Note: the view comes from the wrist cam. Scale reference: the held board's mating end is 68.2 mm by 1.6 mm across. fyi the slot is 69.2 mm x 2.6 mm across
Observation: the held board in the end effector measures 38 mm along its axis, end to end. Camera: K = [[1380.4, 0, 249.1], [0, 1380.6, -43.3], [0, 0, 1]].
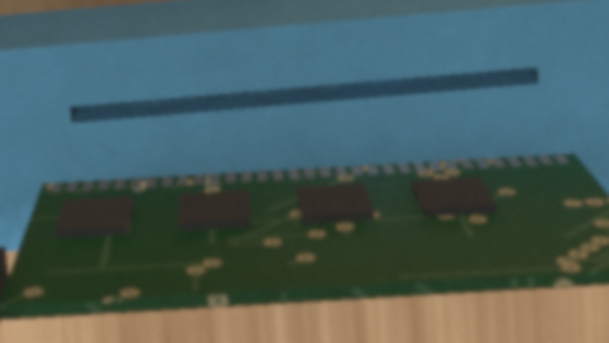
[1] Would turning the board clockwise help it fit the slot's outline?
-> No.
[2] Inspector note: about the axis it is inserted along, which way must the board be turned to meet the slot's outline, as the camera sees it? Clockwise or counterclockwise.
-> counterclockwise
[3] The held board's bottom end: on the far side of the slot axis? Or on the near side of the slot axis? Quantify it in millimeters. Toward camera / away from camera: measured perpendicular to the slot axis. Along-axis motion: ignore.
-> Far side, 2.4 mm
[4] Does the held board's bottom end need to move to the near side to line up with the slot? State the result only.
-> Yes
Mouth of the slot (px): [303, 95]
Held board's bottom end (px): [309, 173]
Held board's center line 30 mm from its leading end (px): [329, 263]
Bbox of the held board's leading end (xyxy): [52, 153, 563, 194]
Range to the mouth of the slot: 20.5 cm
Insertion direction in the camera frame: [0.01, -0.18, 0.98]
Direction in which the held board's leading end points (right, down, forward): [-0.03, -0.17, 0.99]
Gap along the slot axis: 27.5 mm
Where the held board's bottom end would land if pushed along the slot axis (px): [304, 110]
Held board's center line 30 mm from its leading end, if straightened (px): [317, 268]
